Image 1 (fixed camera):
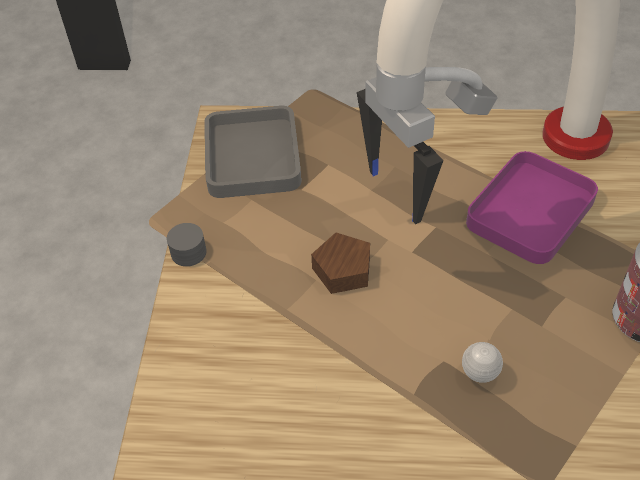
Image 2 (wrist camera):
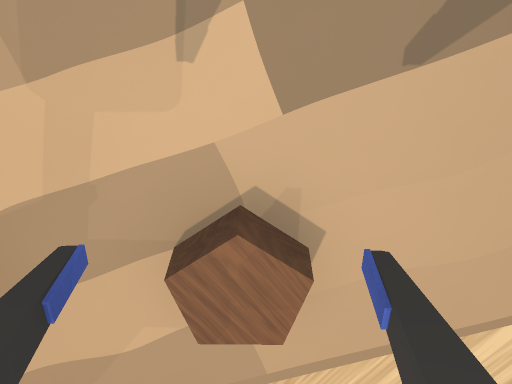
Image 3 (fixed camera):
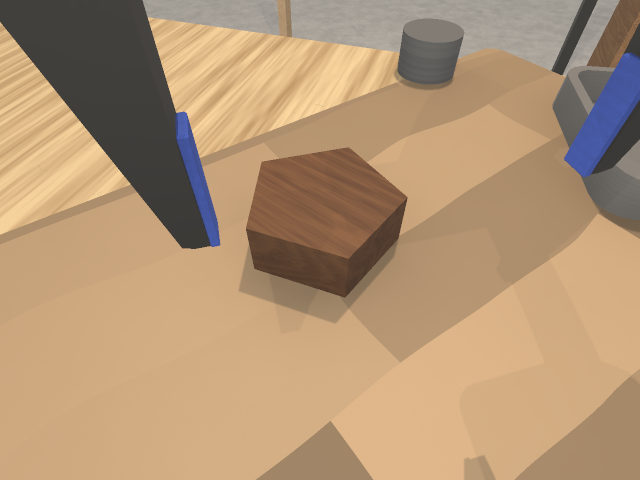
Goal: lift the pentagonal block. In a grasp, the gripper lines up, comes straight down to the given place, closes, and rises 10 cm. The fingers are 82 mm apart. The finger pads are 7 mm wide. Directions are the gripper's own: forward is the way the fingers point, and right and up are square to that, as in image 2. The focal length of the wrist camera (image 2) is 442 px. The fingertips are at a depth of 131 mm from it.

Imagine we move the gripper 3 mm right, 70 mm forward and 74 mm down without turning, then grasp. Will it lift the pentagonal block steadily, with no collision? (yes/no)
yes
